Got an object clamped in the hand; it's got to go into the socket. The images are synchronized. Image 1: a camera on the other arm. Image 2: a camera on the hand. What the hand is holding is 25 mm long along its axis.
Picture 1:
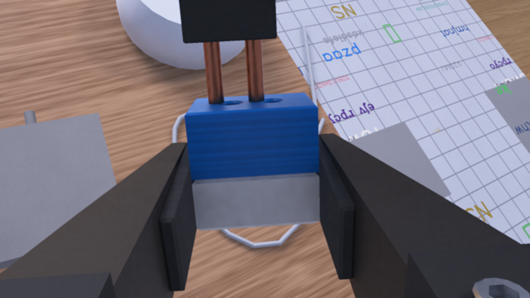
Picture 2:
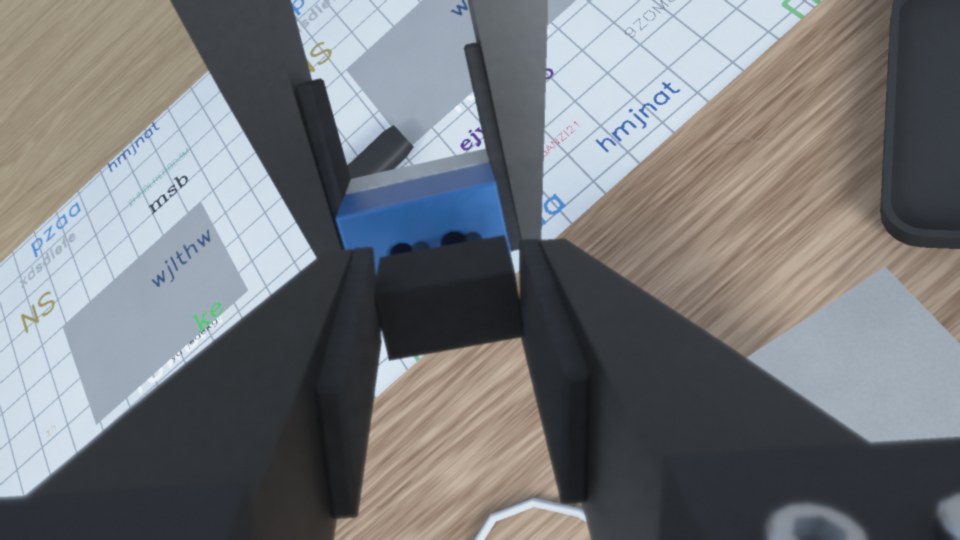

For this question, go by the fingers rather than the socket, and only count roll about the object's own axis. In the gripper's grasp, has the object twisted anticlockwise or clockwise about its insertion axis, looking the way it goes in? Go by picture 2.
Anticlockwise
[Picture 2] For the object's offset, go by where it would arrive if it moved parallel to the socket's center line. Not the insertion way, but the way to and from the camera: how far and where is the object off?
1 mm too close to the camera
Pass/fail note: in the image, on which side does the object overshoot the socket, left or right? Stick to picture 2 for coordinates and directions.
Right
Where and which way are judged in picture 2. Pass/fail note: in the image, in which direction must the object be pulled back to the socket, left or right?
Left
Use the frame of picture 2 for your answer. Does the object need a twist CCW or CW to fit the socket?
It needs a 3° twist CCW.
